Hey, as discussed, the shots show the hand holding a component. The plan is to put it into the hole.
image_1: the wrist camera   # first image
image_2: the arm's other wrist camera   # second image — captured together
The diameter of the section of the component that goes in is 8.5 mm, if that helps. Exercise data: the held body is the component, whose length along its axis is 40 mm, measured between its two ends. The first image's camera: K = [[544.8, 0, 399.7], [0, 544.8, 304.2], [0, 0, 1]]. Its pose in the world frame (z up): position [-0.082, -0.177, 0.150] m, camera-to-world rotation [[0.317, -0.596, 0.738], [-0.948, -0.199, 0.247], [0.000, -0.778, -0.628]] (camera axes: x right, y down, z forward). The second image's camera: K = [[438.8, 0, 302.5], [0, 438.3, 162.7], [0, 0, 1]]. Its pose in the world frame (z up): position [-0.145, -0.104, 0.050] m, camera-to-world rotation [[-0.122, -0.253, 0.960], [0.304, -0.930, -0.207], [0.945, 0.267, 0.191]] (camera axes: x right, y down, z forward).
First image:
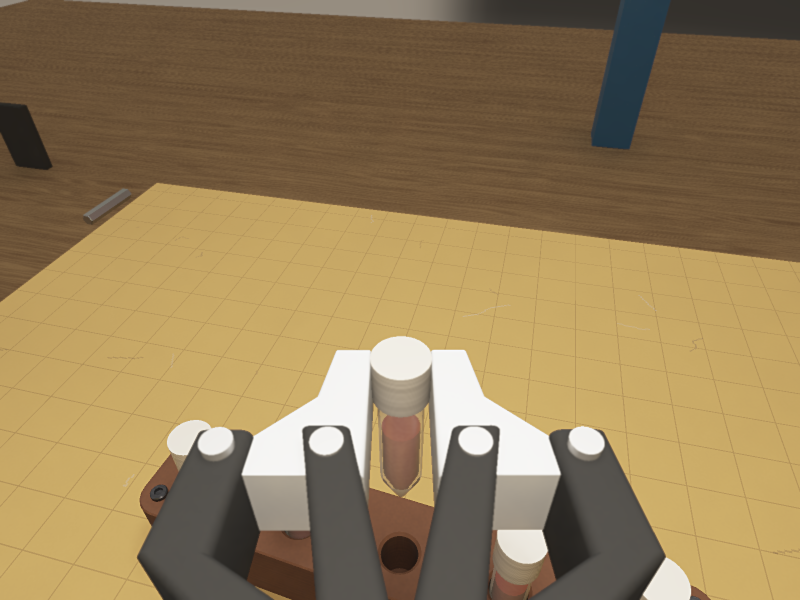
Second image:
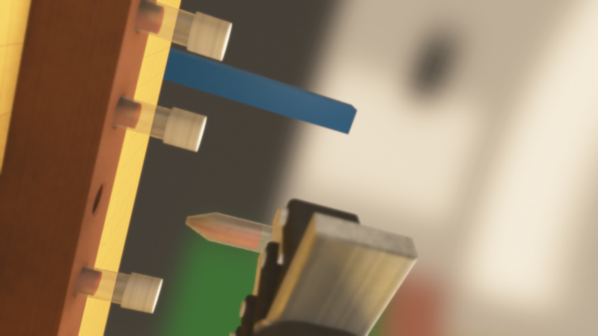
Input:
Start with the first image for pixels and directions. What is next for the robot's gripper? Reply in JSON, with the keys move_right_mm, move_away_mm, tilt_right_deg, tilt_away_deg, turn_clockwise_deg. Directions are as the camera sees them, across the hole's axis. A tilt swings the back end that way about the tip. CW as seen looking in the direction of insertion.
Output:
{"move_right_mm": -0.4, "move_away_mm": -0.5, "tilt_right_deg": 0, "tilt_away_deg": 0, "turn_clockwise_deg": 0}
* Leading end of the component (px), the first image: (401,492)
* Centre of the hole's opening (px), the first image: (399,552)
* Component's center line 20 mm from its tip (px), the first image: (401,432)
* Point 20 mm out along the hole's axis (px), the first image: (399,507)
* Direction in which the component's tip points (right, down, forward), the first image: [0.00, 0.78, 0.63]
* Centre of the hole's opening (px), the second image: (99,199)
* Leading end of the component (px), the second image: (186,220)
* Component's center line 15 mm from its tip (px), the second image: (235,232)
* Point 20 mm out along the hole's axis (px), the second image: (169,216)
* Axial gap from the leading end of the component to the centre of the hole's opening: 2.49 cm
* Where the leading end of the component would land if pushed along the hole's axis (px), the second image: (100,199)
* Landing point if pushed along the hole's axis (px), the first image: (401,550)
